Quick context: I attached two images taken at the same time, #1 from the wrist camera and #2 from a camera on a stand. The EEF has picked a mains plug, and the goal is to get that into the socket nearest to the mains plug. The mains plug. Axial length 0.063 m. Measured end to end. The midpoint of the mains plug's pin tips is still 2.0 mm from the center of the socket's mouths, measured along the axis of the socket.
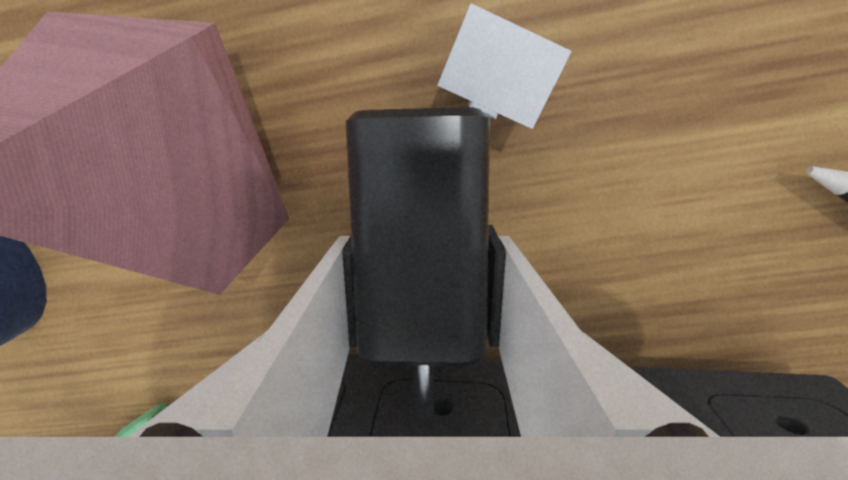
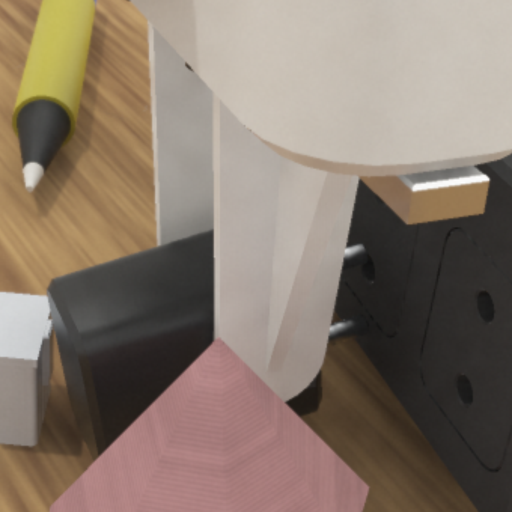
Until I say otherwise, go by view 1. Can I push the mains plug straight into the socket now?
Not yet. Swing the mains plug's tail end 10 deg toward the camera, pivoting on its tip. Move the mains plug 2.9 mm right and 11.8 mm toward the camera. Then guide it straight in.

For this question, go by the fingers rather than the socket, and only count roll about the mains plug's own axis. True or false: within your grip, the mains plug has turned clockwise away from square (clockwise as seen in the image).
True

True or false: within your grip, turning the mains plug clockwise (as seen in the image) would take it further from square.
True
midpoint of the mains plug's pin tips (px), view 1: (427, 392)
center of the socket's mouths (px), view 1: (439, 437)
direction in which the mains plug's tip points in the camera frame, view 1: [0.02, 0.98, 0.20]
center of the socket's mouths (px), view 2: (374, 230)
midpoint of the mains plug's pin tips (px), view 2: (364, 288)
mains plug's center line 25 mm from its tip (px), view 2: (252, 325)
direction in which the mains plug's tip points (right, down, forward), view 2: [0.93, -0.28, 0.22]
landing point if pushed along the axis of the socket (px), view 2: (373, 286)
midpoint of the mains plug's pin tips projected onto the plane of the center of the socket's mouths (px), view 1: (427, 399)

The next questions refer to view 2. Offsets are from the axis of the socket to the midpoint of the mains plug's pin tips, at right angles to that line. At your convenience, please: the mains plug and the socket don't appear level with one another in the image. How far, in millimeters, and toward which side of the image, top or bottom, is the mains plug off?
Toward the bottom, 11.3 mm

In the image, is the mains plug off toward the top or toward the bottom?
Bottom

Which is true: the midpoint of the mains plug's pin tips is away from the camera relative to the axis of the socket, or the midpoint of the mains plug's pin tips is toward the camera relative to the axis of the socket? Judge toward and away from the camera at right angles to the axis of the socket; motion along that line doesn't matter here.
away

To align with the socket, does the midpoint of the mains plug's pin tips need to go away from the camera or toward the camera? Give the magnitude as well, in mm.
4.5 mm toward
